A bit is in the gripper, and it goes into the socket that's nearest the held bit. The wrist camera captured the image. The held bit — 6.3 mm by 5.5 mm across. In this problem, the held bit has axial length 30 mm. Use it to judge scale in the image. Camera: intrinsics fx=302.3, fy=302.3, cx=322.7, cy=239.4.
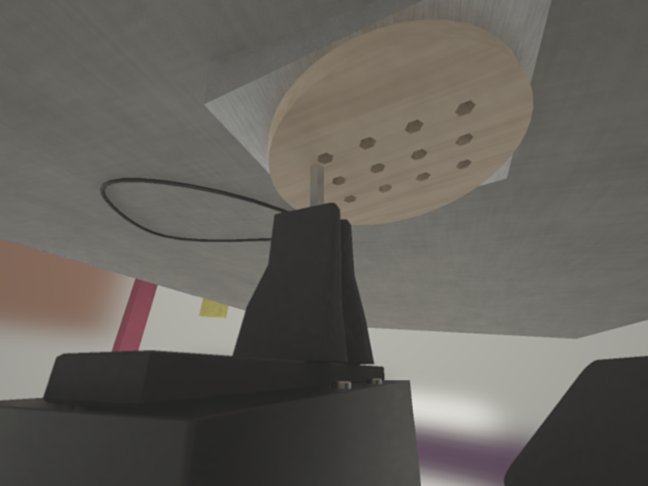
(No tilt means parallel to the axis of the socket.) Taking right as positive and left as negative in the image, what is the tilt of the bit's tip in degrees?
6°
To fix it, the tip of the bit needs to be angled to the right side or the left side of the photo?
It needs to be angled to the left side.
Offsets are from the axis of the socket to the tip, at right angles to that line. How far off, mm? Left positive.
3.8 mm
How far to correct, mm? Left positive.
-3.8 mm
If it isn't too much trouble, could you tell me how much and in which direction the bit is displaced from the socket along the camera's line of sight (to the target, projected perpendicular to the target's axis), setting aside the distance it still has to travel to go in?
1.1 mm away from the camera
